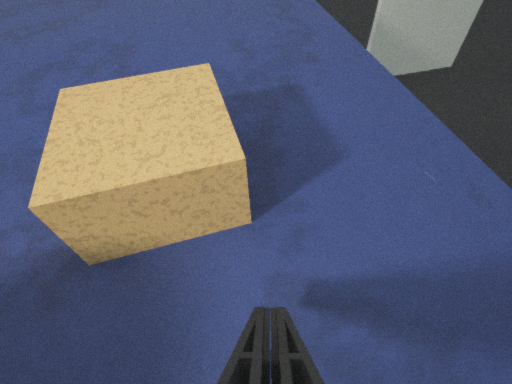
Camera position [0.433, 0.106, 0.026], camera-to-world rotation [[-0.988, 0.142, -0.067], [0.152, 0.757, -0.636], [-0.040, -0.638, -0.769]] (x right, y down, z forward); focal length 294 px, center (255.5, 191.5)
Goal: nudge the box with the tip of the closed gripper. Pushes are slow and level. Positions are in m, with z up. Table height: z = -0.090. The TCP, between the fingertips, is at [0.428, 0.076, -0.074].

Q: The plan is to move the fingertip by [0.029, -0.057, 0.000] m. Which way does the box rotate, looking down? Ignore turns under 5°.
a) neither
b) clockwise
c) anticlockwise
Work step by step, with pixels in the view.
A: The push goes from [270, 317] to [183, 197].
In the view, it goes mostly up.
The center of mass is at [154, 155]. Projected to the push's height, it's at [157, 162].
The push's line passes through the center of mass.
Pushing up, through the center of mass, slides it with almost no turn.
Answer: a

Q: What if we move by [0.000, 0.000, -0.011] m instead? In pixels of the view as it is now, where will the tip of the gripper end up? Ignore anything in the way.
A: [270, 327]

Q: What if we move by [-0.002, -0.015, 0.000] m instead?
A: [268, 274]
